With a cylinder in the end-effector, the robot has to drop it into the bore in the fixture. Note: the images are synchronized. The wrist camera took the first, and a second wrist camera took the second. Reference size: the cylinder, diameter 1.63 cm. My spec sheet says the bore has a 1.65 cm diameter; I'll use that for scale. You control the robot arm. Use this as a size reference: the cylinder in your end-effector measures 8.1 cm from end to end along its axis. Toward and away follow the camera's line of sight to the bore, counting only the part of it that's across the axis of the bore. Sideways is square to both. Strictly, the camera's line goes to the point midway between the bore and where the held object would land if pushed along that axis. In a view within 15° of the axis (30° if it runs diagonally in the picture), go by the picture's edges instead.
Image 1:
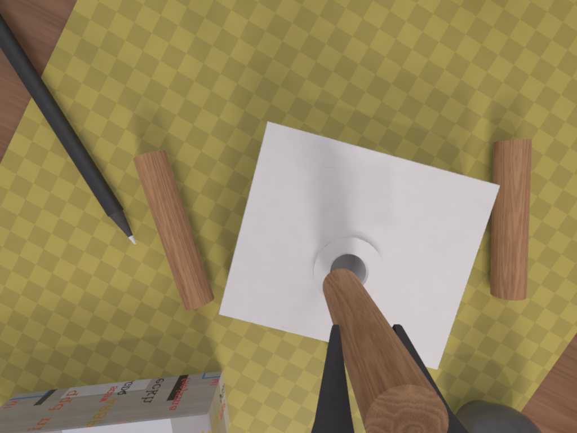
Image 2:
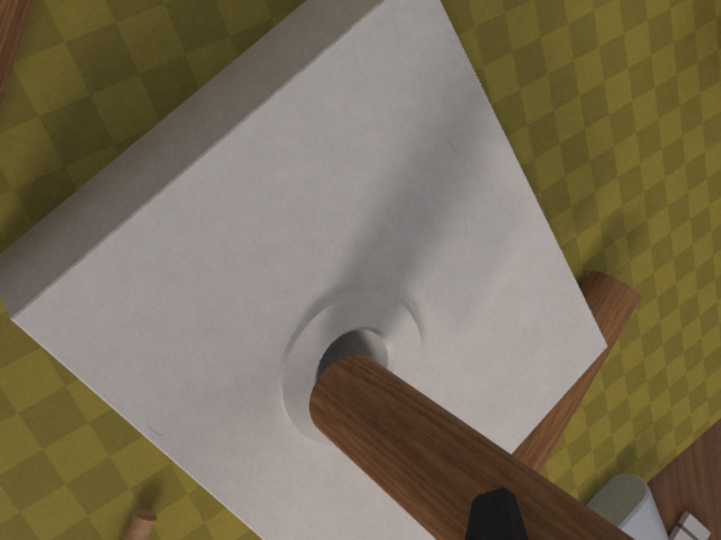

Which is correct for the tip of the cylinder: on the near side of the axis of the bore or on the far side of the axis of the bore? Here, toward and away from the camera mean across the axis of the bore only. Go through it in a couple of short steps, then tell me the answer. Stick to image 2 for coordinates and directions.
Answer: Image 2: leading end at (348, 396), bore at (355, 370)
Image 1: leading end at (341, 286), bore at (348, 272)
Let g be the gap along the axis, d the offset away from image 2's camera, and s the offset downward in image 2
s ≈ 4.7 mm
In image 2 it looks 1.6 mm out along the axis: 0.64 g + 0.77 d - 0.02 s = 1.6
In image 1 it looks -6.1 mm across the axis (right is positive): 0.79 d - 0.61 s = -6.1
Solving: g = 7.6 mm, d = -4.1 mm
Answer: near side

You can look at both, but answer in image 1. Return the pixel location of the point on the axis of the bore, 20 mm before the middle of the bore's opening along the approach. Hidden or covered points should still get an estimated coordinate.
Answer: (357, 286)

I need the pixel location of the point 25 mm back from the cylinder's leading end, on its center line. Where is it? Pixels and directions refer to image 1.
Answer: (352, 309)

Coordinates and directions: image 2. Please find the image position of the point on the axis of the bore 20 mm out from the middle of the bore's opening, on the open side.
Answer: (415, 414)

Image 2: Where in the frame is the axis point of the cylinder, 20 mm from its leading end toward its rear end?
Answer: (410, 446)

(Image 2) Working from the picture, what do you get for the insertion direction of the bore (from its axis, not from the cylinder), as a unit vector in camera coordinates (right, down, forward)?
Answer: [-0.52, -0.27, 0.81]

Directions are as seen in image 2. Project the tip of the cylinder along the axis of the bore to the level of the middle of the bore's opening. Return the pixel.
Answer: (328, 380)

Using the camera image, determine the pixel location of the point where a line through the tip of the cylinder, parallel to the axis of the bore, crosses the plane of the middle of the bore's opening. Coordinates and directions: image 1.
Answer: (338, 281)
